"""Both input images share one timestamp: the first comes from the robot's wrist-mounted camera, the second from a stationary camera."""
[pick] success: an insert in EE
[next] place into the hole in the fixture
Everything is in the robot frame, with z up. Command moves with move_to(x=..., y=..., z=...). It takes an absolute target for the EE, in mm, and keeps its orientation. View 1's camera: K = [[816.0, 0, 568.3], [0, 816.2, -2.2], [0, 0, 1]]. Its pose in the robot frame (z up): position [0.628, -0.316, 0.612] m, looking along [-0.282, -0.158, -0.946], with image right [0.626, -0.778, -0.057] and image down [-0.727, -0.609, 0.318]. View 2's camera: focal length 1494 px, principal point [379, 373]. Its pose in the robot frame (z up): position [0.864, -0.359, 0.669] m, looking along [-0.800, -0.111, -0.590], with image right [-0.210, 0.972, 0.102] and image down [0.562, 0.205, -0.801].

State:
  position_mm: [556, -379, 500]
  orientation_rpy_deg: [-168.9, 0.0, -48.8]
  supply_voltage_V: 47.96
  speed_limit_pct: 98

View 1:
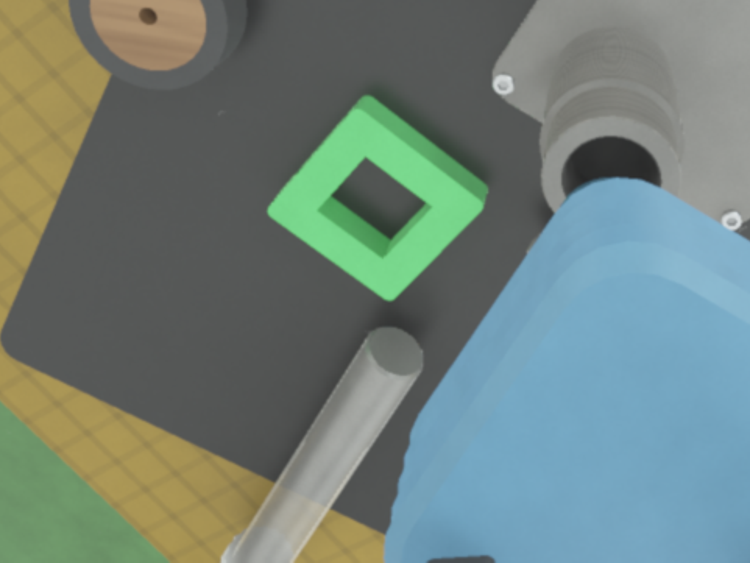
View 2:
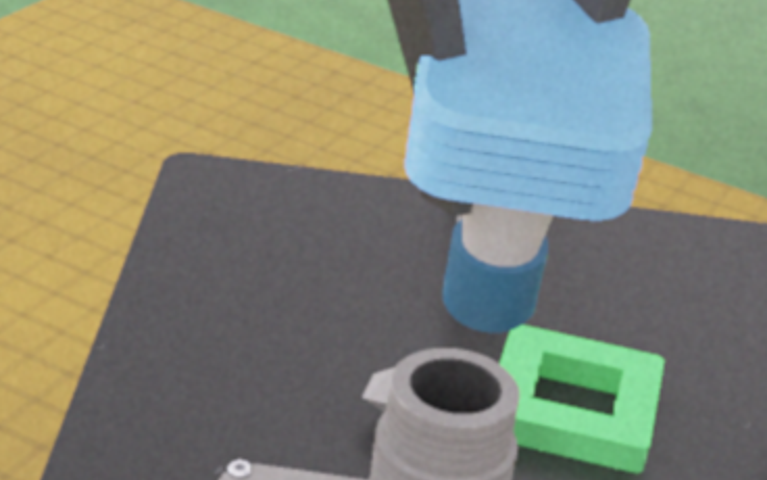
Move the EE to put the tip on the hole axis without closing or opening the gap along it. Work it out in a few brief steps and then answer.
Now at [556, -379, 500]
Move by [-6, -5, 0]
x: 556 - 6 = 550
y: -379 - 5 = -384
z: 500 + 0 = 500
So: move_to(x=550, y=-384, z=500)

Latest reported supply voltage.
47.96 V

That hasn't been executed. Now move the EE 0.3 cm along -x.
move_to(x=553, y=-379, z=500)
